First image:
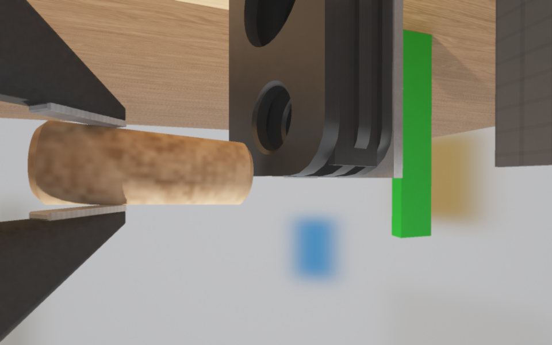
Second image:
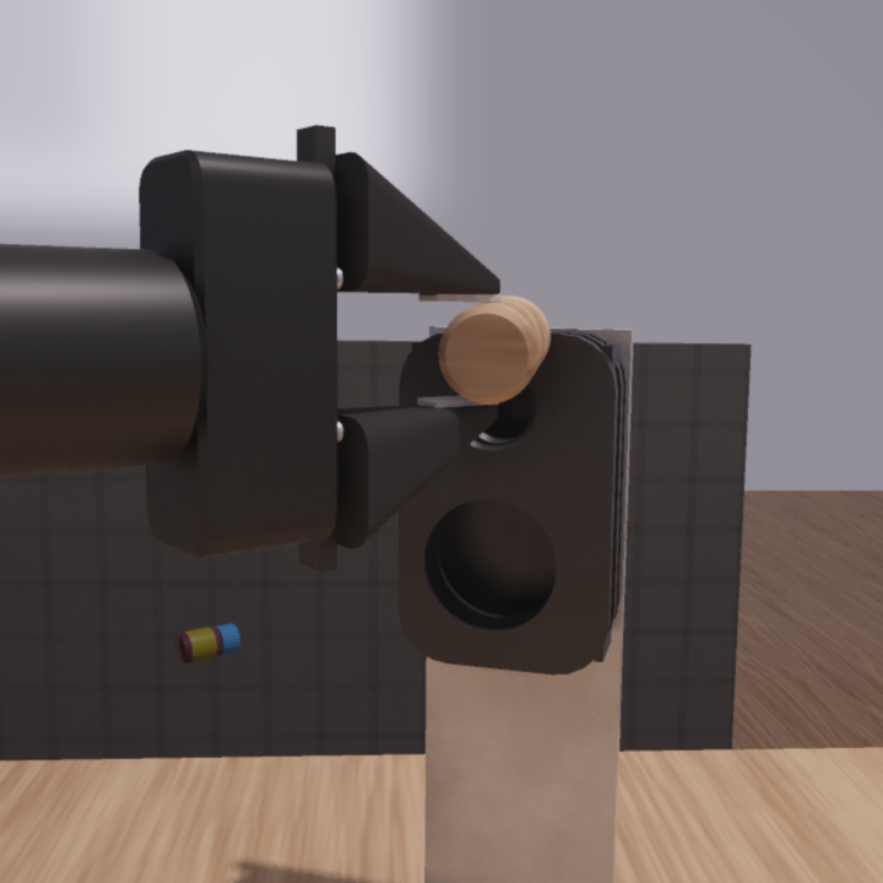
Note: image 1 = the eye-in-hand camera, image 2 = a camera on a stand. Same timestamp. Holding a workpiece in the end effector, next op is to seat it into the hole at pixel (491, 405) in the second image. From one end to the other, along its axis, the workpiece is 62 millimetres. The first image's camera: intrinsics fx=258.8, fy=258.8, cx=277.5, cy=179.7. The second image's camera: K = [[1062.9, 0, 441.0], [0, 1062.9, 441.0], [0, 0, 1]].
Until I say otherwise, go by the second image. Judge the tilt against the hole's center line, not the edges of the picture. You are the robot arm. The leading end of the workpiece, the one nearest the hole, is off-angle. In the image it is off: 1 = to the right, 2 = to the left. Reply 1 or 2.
2
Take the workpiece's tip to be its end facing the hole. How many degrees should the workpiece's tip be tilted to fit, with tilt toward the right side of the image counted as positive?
7°
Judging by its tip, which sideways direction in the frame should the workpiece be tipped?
Right
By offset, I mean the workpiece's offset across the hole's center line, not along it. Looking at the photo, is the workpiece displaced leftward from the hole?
No
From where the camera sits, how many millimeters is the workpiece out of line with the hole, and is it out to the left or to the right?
7.3 mm, to the right
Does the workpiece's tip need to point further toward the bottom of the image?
Yes
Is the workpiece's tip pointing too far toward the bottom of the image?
No
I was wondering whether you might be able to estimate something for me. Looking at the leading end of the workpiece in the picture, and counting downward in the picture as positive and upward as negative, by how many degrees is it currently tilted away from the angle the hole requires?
-3°
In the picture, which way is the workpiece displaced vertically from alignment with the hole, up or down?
Up
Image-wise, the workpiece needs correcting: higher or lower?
Lower
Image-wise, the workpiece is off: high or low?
High
